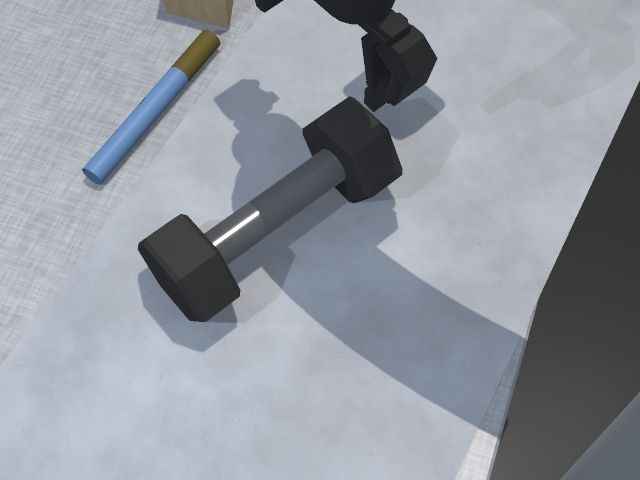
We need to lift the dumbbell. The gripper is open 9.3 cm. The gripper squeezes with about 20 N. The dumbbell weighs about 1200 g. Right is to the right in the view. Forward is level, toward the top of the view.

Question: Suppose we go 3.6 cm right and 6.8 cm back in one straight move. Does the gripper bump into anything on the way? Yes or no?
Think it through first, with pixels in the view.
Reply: Path of the gripper's tip: (326, 47) to (390, 138)
Height above the table: 8.9 cm to 8.9 cm
Nothing is in the way.
Answer: No
